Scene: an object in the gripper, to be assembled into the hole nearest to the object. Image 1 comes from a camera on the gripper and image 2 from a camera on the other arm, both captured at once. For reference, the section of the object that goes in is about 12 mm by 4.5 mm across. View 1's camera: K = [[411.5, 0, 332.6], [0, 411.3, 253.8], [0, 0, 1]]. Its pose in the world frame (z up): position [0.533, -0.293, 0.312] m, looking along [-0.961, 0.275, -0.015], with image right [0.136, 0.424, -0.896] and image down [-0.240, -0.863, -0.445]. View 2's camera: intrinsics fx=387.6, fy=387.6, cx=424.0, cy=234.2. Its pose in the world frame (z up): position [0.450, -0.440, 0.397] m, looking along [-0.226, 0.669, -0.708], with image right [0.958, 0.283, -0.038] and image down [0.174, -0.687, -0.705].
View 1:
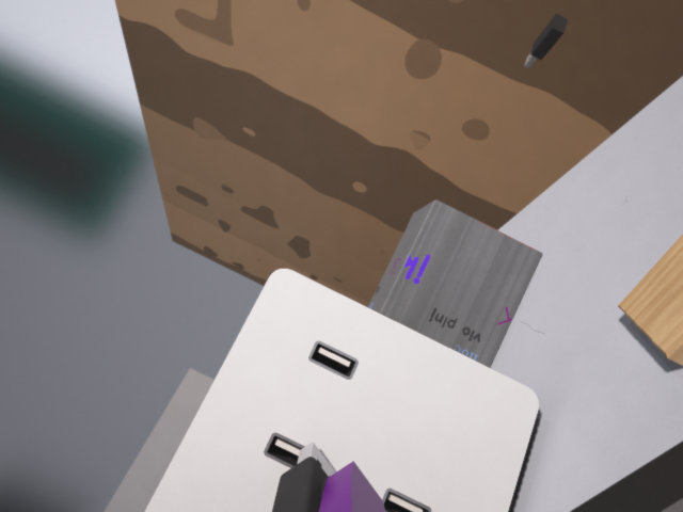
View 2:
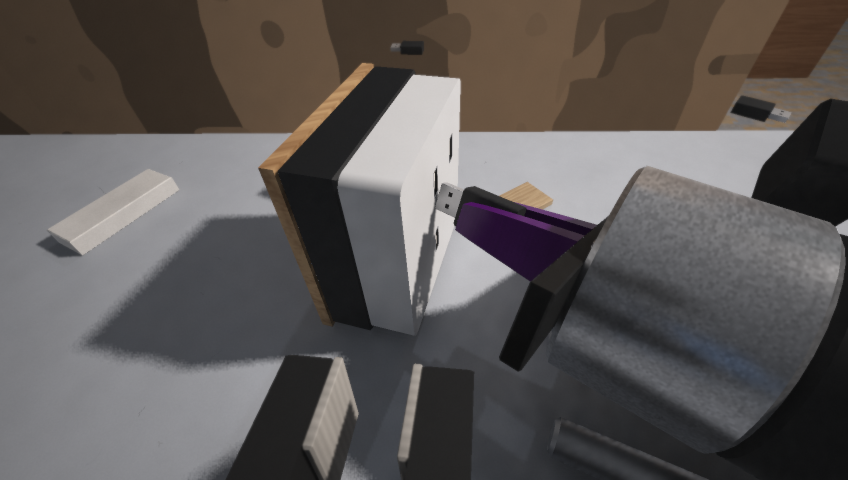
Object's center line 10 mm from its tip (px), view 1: (317,488)
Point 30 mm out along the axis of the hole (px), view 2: (506,192)

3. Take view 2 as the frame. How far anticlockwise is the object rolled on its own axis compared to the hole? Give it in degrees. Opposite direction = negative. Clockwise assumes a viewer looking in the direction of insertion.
-28

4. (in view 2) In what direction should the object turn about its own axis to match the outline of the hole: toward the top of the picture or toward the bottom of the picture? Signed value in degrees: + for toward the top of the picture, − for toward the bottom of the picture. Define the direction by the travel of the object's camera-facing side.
-28
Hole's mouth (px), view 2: (435,182)
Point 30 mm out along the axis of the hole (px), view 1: (296,488)

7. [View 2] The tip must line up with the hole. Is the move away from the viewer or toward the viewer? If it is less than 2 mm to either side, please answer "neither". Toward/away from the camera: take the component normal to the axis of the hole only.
Toward

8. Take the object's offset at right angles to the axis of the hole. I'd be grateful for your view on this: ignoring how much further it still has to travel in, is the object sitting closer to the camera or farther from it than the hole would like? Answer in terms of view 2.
farther

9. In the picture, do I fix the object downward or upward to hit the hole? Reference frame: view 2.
Fix it upward in the picture.

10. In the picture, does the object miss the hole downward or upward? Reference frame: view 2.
It misses downward in the picture.
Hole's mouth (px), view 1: (291,453)

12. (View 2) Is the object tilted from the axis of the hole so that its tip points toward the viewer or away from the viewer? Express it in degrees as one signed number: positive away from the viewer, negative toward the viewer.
+16

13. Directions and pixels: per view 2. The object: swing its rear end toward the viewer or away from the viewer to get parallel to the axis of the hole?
Away
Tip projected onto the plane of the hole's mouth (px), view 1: (318,461)
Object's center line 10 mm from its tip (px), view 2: (459,203)
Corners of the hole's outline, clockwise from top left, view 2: (436,167), (437,190), (434,197), (433,173)
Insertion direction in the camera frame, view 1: [-0.14, 0.24, 0.96]
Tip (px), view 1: (319,463)
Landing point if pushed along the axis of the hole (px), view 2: (436,194)
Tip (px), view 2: (440,195)
